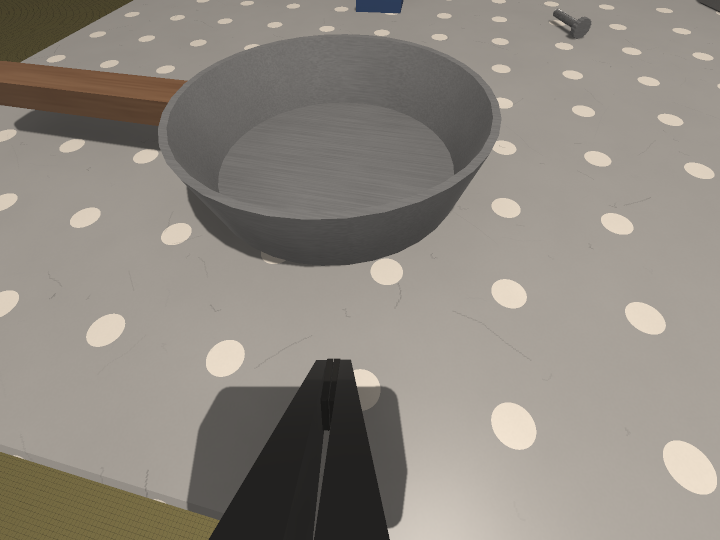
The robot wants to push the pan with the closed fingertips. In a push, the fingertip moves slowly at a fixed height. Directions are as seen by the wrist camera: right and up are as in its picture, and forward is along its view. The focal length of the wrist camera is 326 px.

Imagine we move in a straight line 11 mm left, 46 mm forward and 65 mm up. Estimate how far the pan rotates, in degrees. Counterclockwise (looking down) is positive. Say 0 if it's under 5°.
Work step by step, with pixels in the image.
The push goes from [334, 371] to [320, 207].
In the image, it goes mostly up.
The center of mass is at [316, 146]. Projected to the push's height, it's at [318, 159].
The push's line passes through the center of mass.
Pushing up, through the center of mass, slides it with almost no turn.
Answer: 0

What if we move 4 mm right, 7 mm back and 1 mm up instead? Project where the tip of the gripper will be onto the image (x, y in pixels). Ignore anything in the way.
[344, 376]

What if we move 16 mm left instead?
[287, 371]
